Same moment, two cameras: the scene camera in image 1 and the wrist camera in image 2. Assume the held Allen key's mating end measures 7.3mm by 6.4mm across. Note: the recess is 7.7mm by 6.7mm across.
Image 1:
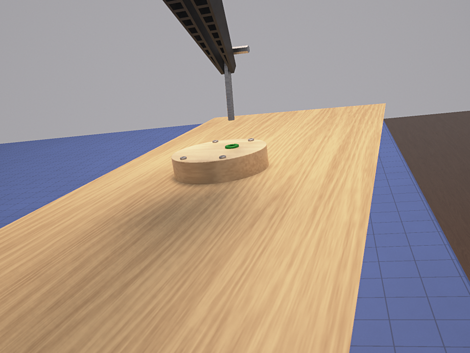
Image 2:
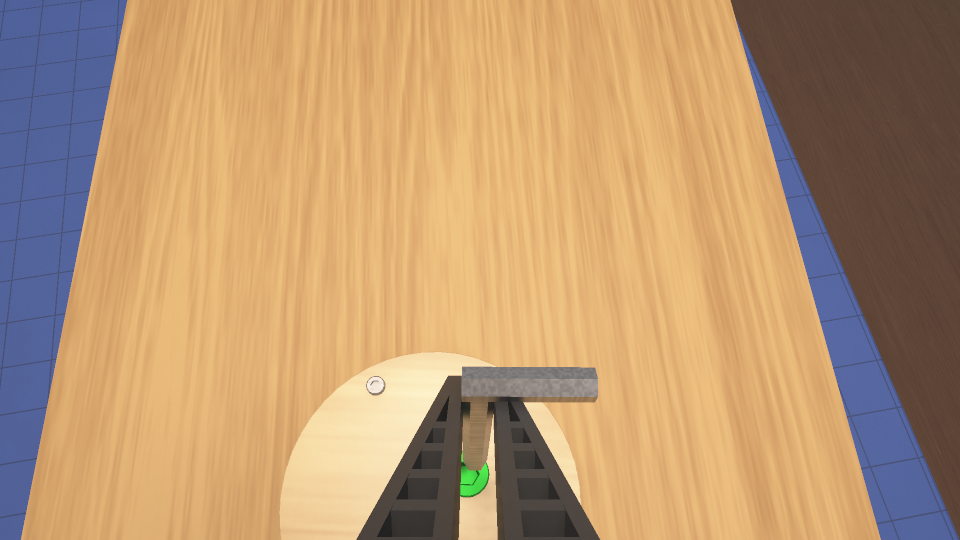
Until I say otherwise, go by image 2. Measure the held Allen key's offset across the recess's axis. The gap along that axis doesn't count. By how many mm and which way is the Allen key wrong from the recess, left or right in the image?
3 mm right
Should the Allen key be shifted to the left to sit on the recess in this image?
Yes
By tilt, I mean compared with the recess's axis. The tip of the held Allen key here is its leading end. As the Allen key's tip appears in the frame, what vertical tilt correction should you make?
Tip tilted up
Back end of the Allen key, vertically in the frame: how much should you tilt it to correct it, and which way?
6°, down
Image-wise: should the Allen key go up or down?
Down
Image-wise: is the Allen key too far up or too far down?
Too far up
